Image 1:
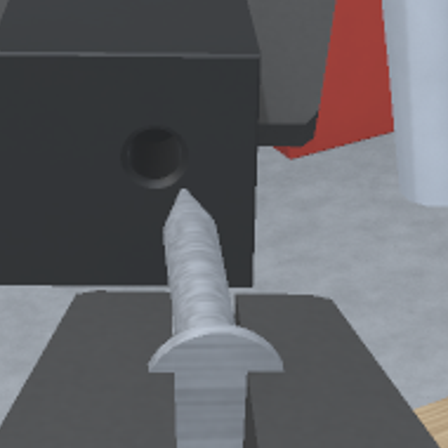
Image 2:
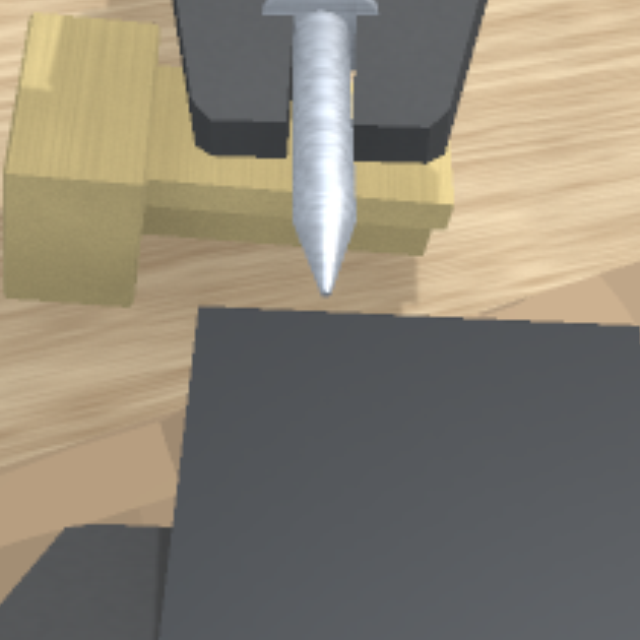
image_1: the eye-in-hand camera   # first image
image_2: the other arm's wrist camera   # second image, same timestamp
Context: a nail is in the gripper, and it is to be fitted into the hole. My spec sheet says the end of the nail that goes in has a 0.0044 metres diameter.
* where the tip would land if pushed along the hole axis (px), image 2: [320, 402]
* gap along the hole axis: 8.1 mm
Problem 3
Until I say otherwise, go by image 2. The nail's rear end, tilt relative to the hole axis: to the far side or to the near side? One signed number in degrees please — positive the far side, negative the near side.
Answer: 3.1
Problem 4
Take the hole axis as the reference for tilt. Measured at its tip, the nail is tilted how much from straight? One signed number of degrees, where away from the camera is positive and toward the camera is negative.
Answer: -3.1°
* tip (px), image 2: [326, 294]
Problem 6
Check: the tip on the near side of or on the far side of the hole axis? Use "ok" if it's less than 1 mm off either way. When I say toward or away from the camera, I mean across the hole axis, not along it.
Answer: ok
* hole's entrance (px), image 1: [154, 156]
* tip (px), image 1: [183, 192]
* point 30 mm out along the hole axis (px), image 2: [370, 60]
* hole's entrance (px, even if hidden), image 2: [361, 408]
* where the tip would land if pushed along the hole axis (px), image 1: [181, 152]
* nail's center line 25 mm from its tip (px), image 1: [213, 380]
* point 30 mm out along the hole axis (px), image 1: [155, 341]
